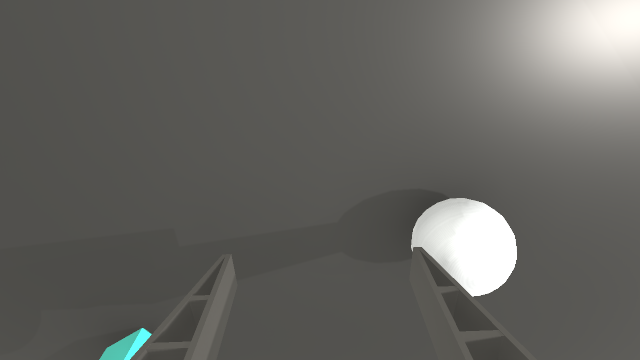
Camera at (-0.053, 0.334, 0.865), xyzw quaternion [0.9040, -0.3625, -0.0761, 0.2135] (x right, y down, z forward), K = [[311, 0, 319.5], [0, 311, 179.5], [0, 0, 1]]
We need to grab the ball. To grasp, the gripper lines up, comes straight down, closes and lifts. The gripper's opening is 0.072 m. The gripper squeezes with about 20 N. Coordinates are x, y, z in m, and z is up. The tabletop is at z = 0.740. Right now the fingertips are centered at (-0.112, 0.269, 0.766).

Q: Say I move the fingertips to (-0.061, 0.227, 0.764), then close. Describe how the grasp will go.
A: It's held firmly, and lifts cleanly.

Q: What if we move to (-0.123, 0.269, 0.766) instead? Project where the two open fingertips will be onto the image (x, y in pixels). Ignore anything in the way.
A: (217, 284) and (389, 278)

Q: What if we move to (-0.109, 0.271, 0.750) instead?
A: (242, 239) and (402, 233)
